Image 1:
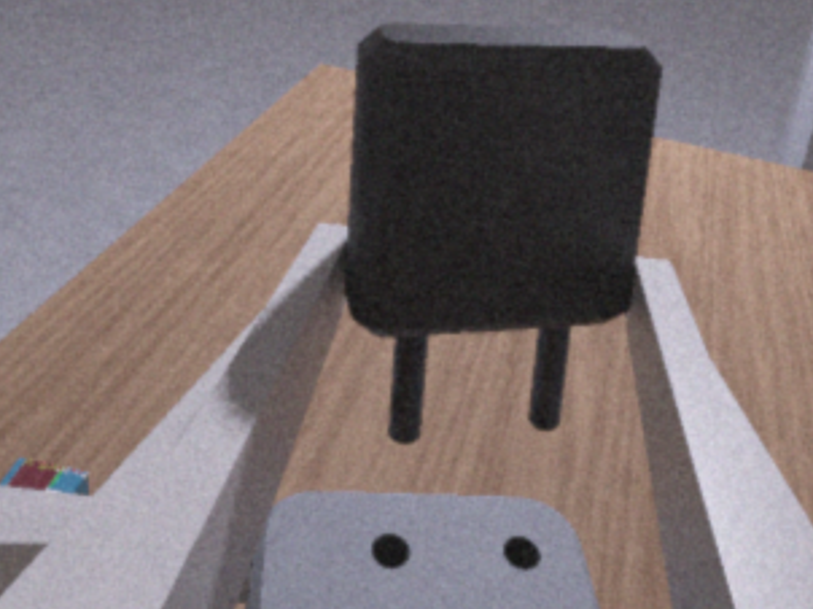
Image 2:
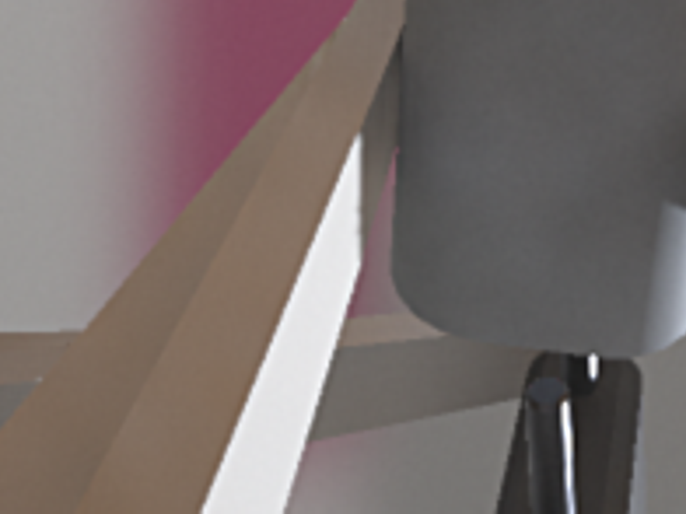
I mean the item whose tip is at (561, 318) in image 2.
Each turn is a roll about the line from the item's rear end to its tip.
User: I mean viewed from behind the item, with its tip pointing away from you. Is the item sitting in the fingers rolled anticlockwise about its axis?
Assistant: yes
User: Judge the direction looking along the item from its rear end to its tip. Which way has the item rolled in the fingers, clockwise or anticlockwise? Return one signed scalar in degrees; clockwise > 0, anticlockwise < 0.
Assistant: -18
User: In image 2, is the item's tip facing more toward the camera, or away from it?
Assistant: toward
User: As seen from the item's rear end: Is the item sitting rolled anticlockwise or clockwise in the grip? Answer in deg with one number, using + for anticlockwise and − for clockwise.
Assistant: 18
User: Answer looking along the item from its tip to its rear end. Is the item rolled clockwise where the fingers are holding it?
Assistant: yes
